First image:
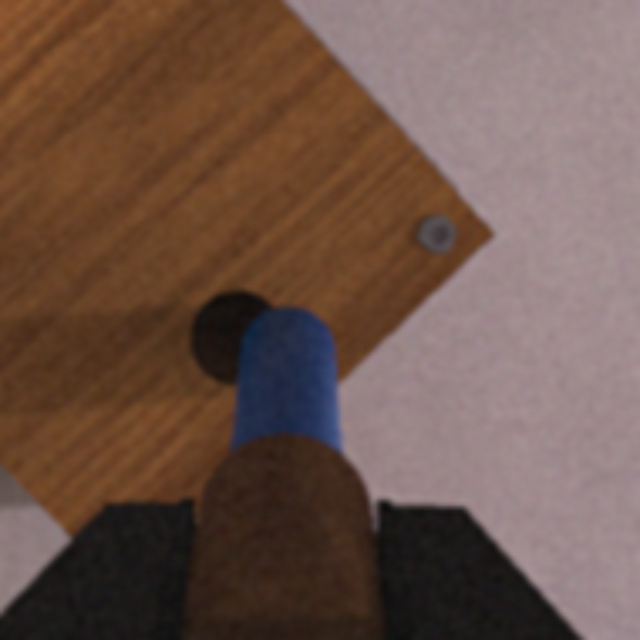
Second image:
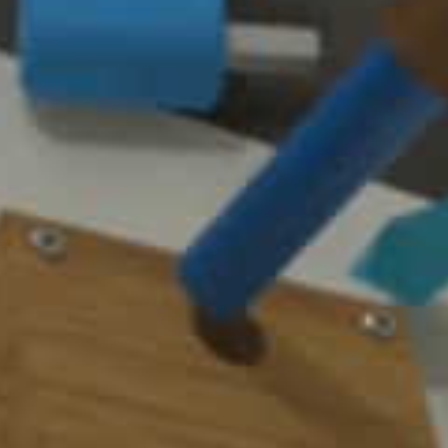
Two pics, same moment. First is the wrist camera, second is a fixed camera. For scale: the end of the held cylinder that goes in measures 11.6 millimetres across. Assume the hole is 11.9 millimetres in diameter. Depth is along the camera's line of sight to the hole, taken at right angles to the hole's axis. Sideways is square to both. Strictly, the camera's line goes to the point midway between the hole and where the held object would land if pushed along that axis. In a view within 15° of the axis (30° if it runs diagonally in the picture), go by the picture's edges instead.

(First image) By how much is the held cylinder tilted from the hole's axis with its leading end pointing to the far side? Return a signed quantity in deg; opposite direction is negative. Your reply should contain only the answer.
-2

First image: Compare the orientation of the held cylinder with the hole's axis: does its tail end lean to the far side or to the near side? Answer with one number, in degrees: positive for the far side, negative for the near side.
2

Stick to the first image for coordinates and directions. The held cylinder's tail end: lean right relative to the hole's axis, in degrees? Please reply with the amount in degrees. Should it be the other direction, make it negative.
-6

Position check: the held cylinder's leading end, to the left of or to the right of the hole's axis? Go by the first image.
right

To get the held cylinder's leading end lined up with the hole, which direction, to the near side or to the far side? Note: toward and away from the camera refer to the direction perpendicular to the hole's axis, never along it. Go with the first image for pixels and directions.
near side

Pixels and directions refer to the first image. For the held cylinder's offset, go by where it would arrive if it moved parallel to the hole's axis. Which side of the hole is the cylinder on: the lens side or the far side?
the far side

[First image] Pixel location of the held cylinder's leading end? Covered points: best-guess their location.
[288, 351]

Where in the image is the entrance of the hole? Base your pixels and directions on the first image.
[237, 337]

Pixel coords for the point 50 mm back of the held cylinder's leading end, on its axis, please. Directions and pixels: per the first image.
[285, 528]

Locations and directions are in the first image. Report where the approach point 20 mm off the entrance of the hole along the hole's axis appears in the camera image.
[247, 383]

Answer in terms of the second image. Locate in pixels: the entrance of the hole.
[229, 332]

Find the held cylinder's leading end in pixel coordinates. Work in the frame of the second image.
[208, 286]

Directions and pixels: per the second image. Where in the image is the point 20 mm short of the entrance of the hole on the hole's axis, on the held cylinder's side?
[304, 234]

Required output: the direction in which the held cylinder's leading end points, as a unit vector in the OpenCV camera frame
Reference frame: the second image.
[-0.54, 0.50, 0.68]

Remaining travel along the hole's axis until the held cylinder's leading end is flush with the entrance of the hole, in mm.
2.6 mm

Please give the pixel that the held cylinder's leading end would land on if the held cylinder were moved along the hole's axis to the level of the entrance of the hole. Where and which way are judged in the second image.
[199, 299]

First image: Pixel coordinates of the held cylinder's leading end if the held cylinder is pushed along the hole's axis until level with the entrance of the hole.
[286, 345]

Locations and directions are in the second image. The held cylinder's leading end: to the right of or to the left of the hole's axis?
left

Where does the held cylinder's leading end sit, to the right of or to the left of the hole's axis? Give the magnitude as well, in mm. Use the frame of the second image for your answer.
left, 6.0 mm

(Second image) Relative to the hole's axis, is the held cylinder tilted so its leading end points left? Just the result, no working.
yes
